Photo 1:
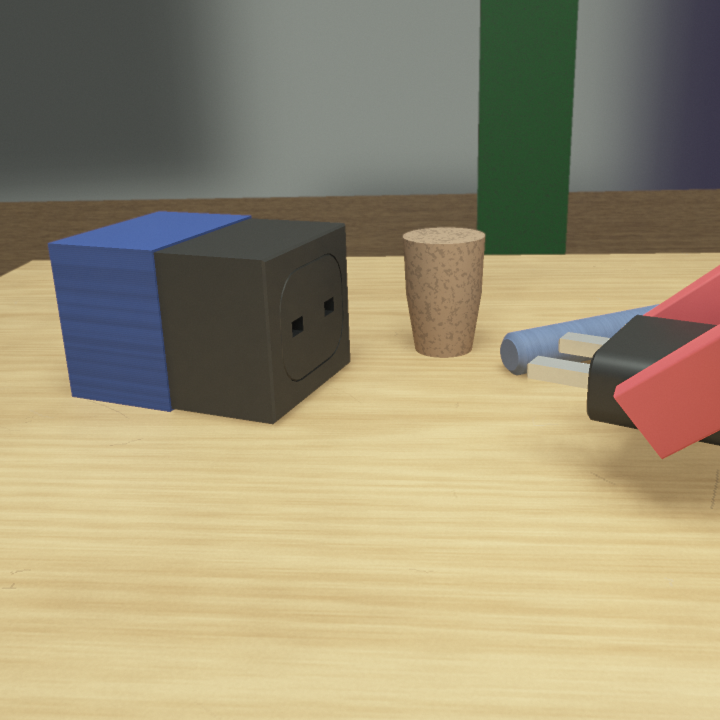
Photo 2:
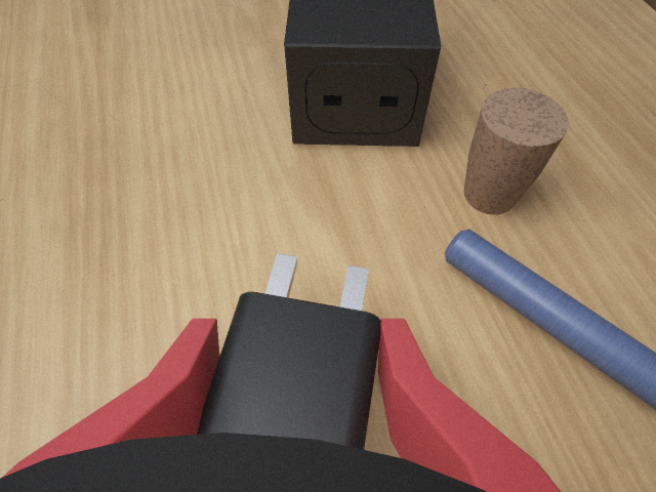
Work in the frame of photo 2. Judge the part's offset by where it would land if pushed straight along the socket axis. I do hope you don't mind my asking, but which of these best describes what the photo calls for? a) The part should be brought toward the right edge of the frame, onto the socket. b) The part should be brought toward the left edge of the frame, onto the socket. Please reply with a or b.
a
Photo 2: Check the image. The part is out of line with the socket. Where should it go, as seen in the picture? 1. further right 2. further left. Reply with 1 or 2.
1
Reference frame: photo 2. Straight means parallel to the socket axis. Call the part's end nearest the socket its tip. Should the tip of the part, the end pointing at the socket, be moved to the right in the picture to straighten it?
No
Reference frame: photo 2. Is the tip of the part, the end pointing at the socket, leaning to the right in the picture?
Yes
